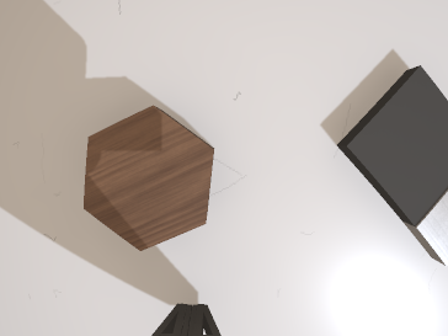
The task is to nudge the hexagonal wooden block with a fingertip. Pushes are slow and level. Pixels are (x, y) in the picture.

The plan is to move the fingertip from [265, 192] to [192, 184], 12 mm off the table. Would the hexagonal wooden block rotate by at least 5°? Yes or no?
No

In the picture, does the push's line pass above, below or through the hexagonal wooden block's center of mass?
Through it
